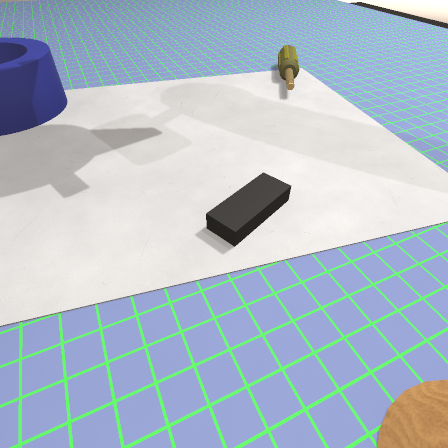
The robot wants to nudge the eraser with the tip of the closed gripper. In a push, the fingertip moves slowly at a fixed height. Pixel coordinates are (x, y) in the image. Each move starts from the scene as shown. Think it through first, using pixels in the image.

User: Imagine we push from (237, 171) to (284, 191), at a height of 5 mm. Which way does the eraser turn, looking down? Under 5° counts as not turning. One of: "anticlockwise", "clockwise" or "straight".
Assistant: Center of mass: (250, 206)
Looking along the push, its line passes 27 mm left of the center of mass.
Pushing on the left turns it clockwise.
Answer: clockwise

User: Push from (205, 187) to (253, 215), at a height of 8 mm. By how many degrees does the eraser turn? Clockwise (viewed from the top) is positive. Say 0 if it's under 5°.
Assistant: Center of mass: (250, 206)
Looking along the push, its line passes 7 mm right of the center of mass.
Pushing on the right turns it counterclockwise.
Answer: -39

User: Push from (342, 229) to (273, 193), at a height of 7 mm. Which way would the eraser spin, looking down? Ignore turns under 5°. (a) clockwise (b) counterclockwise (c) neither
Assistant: Center of mass: (250, 206)
Looking along the push, its line passes 19 mm right of the center of mass.
Pushing on the right turns it counterclockwise.
Answer: b
